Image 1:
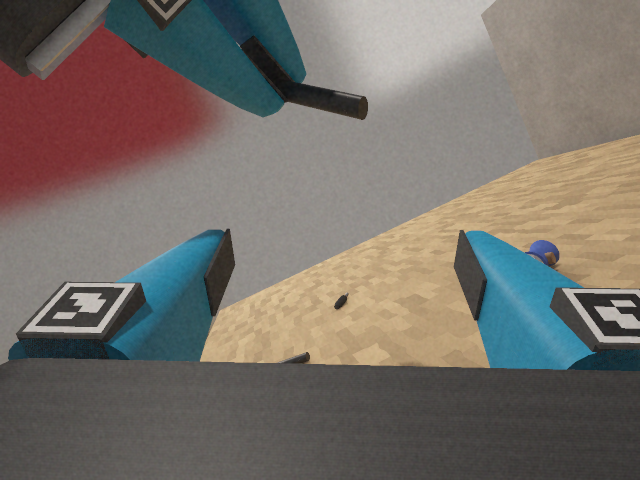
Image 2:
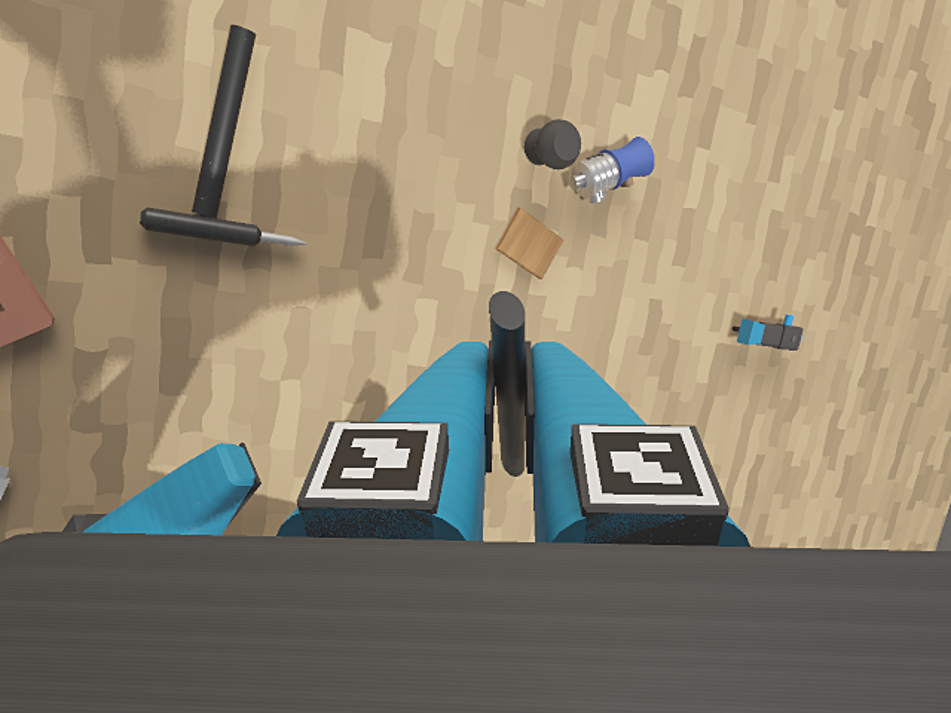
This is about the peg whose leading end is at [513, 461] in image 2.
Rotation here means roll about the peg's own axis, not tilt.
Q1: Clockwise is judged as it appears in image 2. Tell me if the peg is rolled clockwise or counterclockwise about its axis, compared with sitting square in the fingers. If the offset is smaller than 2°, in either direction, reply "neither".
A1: Counterclockwise
